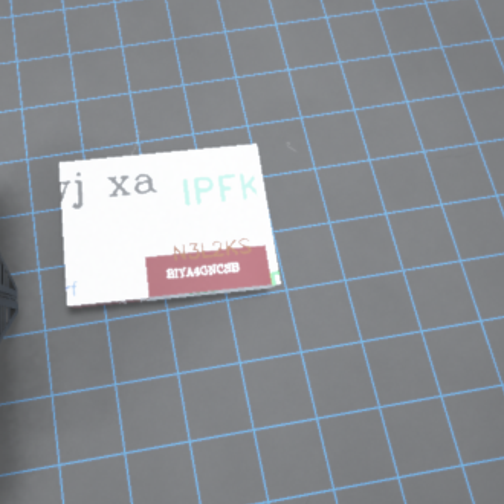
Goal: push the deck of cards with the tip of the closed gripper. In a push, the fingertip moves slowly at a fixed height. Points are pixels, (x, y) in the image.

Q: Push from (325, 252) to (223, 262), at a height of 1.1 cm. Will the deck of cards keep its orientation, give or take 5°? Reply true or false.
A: false
